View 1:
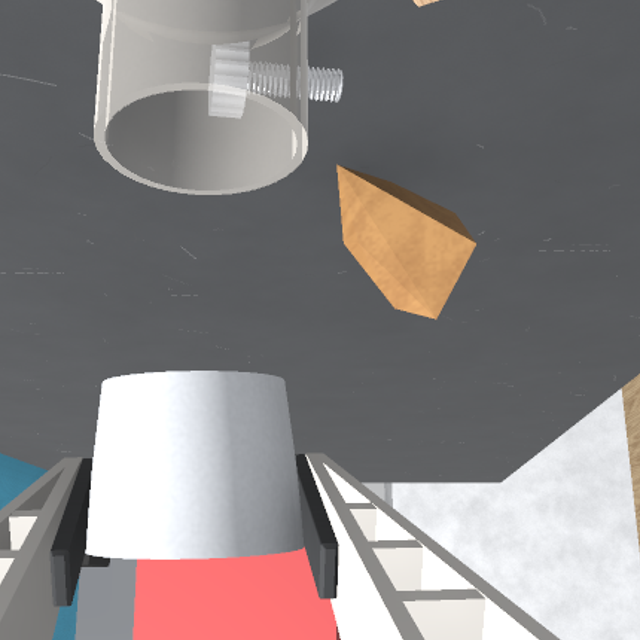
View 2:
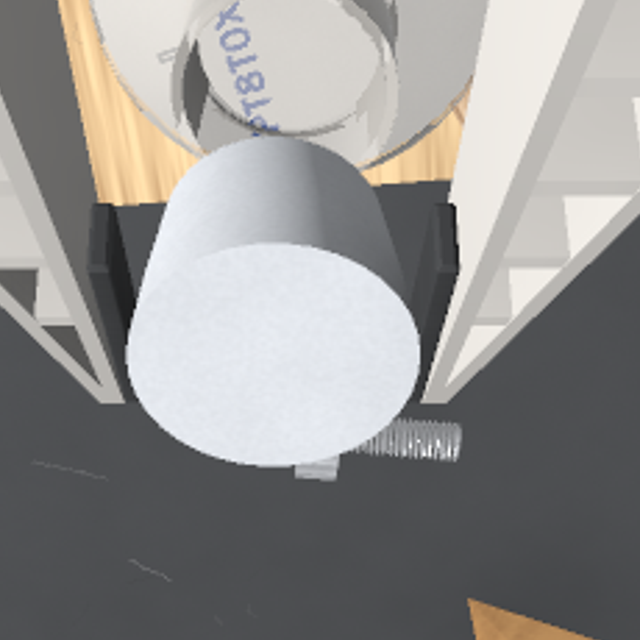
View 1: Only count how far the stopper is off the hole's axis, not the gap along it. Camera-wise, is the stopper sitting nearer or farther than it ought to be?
farther

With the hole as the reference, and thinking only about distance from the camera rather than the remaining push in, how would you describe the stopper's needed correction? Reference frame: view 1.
Closer to the camera

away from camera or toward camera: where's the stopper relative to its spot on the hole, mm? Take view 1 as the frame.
away from camera, 3 mm

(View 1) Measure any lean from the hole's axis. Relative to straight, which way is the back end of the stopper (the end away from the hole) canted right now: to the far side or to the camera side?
Far side

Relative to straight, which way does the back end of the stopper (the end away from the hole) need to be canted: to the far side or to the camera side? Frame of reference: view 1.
Camera side

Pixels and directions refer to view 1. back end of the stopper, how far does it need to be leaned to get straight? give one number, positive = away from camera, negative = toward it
-7.1°

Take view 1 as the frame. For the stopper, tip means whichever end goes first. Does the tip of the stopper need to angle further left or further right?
Further right

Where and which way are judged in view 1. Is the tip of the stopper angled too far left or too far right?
Too far left

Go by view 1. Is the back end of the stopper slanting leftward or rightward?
It slants rightward.
